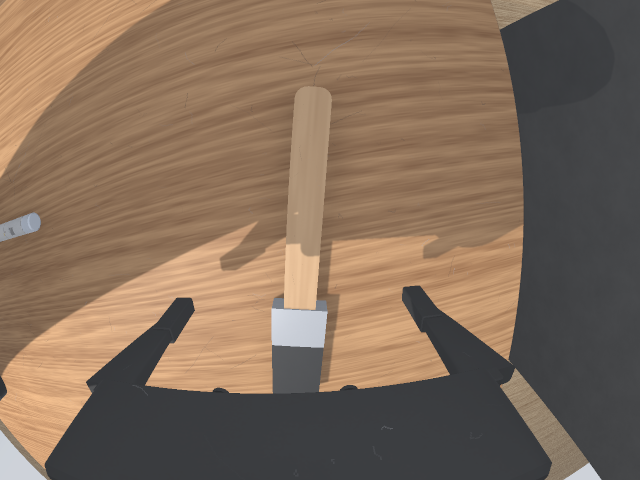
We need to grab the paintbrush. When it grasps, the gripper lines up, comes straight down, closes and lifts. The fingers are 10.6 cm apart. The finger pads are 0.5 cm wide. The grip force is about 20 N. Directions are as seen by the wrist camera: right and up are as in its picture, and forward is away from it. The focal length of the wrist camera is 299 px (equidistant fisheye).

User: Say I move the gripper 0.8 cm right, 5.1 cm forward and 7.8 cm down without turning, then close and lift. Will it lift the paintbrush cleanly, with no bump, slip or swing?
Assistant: No
